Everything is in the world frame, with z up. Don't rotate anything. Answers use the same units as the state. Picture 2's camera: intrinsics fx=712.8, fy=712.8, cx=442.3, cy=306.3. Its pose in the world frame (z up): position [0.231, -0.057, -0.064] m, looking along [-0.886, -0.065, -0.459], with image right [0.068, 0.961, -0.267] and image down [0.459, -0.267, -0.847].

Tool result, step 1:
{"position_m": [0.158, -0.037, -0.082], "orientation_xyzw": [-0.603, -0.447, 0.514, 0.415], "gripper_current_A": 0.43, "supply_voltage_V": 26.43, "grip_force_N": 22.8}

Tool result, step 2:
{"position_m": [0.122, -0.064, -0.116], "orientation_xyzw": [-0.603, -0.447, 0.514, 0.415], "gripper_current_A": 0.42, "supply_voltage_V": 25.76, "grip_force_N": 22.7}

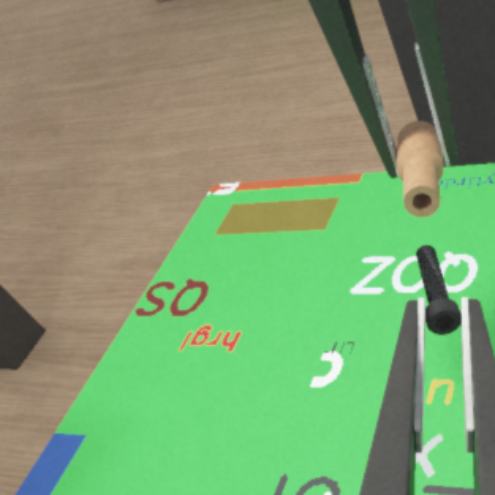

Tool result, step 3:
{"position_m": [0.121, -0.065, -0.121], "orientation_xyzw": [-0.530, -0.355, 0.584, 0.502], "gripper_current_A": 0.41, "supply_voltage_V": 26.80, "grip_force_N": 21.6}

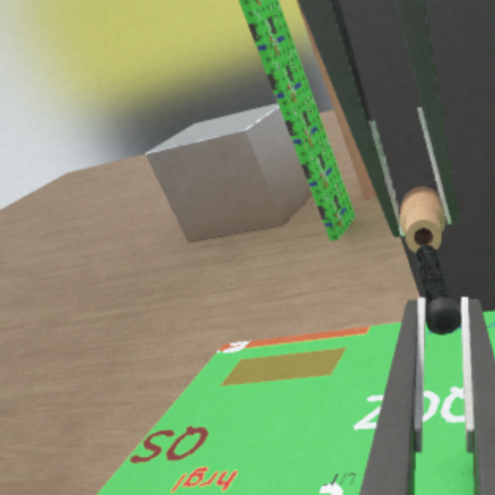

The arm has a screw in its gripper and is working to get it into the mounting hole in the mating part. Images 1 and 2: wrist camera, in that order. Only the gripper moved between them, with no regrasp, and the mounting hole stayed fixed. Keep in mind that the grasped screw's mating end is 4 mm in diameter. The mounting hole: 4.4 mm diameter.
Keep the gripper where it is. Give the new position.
[0.121, -0.065, -0.121]
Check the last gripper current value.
0.41 A
